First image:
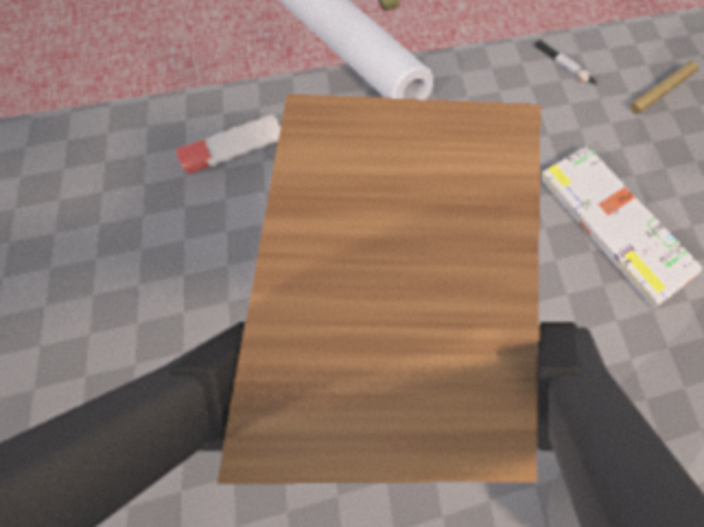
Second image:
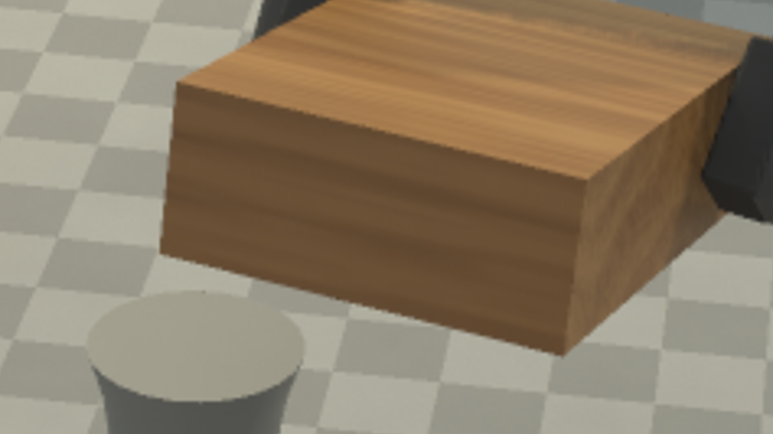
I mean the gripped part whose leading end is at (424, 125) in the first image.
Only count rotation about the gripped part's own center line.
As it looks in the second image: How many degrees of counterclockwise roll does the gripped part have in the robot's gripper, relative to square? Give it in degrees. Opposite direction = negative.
4
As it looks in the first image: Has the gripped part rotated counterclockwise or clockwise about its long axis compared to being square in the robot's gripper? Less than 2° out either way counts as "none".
Clockwise
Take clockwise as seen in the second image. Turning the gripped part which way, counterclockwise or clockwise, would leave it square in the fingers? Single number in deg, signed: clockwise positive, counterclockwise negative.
4
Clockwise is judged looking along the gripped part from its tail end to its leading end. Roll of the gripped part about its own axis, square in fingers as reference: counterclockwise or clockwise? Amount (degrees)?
4° clockwise
